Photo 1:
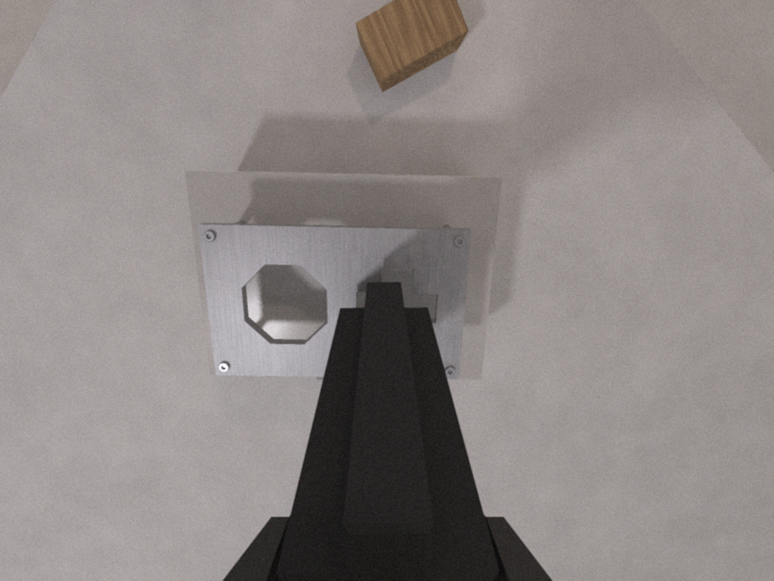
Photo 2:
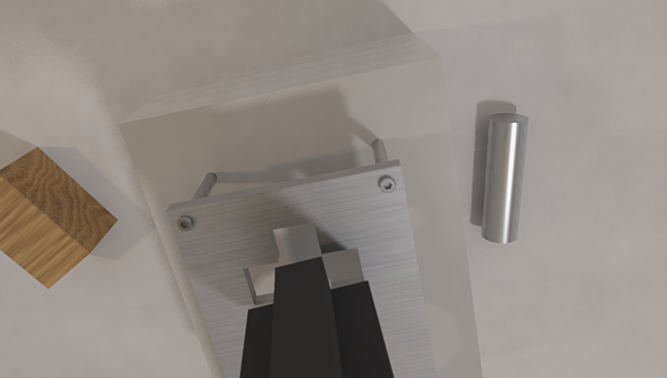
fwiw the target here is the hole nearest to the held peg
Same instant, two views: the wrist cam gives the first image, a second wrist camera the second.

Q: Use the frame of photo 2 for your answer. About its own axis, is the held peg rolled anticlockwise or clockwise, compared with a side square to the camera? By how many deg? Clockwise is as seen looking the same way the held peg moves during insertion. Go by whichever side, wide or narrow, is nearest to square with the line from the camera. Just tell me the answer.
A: anticlockwise, 10°

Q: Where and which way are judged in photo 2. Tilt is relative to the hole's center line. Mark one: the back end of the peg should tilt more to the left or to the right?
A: left

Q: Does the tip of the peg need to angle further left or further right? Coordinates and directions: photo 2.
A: Further right

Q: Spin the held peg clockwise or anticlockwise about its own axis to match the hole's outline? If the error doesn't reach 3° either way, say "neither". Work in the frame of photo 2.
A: neither

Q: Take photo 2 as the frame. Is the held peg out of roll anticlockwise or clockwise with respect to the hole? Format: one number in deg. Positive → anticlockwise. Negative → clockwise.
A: 1

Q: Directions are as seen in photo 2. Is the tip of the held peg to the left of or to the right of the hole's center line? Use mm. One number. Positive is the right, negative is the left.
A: 4.0

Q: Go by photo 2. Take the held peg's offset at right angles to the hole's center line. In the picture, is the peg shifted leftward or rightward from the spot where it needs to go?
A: It's shifted rightward.

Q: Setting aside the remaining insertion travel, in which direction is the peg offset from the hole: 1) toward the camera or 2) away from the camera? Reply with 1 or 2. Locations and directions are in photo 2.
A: 2

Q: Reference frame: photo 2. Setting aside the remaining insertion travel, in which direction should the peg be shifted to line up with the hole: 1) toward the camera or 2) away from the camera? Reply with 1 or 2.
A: 1
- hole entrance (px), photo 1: x=396, y=307
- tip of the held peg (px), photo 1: x=384, y=321
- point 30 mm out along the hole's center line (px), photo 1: x=398, y=330
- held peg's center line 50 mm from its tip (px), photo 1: x=384, y=382
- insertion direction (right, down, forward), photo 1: [0.00, -0.28, 0.96]
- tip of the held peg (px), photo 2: x=313, y=312
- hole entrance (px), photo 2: x=304, y=277
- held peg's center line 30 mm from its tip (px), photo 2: x=317, y=370
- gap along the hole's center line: 13.2 mm
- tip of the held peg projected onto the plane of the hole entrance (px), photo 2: x=314, y=290
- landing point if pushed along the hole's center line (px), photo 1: x=384, y=311

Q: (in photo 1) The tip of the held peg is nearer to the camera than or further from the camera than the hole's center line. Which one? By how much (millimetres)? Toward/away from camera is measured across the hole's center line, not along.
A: further, 2.0 mm
